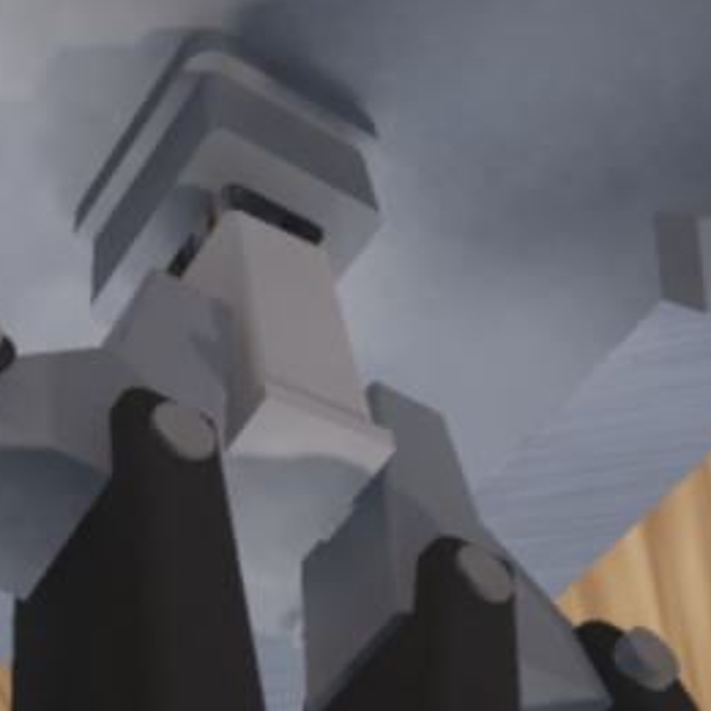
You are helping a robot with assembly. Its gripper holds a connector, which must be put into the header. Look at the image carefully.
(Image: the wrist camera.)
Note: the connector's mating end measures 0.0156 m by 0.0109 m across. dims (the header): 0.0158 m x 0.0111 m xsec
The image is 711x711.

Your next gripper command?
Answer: It's lined up and straight, so push it straight in.
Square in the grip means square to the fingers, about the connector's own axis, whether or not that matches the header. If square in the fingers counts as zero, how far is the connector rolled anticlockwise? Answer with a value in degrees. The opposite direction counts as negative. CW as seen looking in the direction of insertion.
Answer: 0
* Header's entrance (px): (234, 267)
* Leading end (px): (236, 291)
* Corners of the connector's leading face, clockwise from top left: (228, 204), (331, 251), (243, 371), (144, 331)
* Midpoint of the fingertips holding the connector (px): (265, 396)
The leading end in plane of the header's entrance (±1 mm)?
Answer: No
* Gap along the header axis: 4 mm
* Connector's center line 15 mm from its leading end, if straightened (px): (248, 392)
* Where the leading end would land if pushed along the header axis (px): (233, 268)
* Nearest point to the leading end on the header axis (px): (237, 291)
